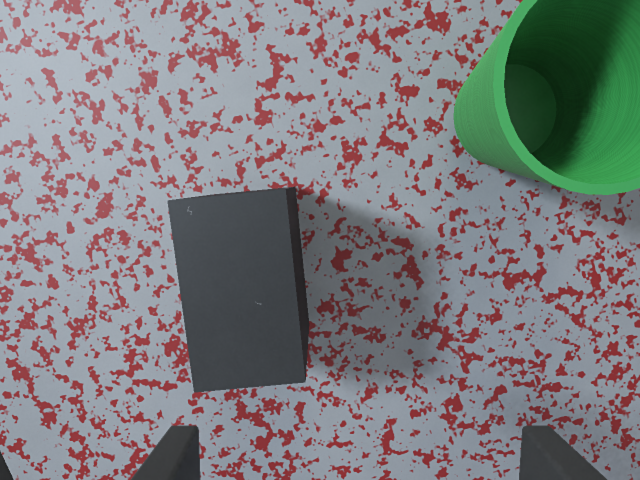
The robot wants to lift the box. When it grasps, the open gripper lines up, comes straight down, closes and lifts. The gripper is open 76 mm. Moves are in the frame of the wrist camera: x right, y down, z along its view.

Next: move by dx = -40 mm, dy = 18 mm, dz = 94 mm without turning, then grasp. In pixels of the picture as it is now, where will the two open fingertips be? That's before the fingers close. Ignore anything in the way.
(166, 395) and (336, 395)

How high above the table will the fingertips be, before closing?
39 mm

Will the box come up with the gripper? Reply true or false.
false
